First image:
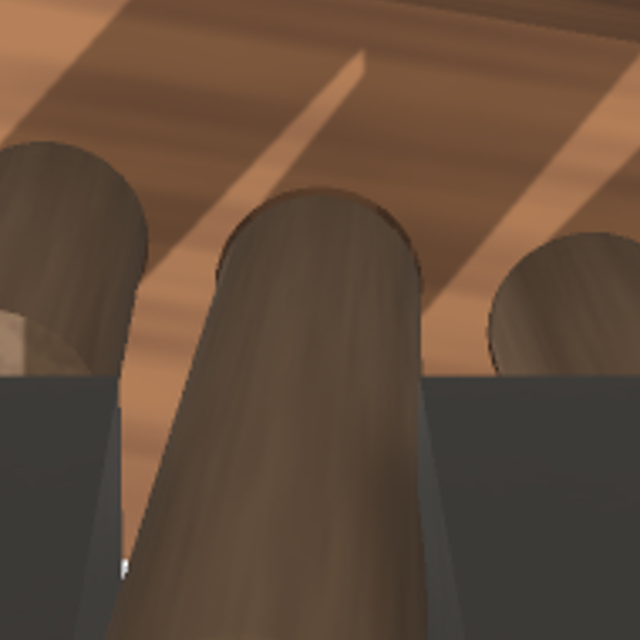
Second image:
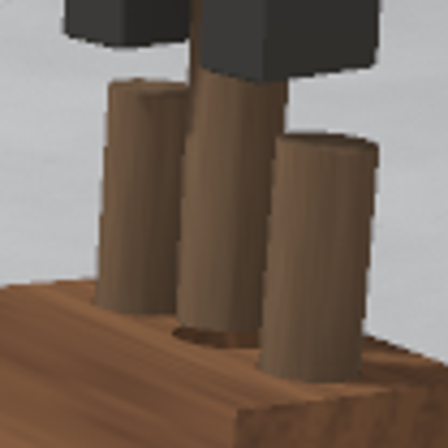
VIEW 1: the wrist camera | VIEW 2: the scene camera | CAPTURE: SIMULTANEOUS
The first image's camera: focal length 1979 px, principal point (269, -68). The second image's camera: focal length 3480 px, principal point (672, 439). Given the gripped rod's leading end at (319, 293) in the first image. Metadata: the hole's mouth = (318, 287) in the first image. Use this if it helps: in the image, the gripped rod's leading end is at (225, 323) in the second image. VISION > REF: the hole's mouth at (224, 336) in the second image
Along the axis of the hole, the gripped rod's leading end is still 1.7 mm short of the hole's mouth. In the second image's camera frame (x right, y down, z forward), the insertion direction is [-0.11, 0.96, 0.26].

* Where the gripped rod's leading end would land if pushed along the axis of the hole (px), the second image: (224, 336)

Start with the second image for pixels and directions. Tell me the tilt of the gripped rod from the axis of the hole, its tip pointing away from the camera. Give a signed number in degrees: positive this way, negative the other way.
-4

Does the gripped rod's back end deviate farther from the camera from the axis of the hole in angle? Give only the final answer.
Yes

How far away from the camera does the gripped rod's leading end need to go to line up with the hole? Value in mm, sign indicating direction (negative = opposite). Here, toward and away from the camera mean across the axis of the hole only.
0
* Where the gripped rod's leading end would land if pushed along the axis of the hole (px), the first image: (318, 284)

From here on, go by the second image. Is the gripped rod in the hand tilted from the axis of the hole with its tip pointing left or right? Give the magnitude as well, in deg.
1° right
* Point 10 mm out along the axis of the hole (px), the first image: (322, 345)
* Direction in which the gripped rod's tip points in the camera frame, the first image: [0.07, -0.12, 0.99]
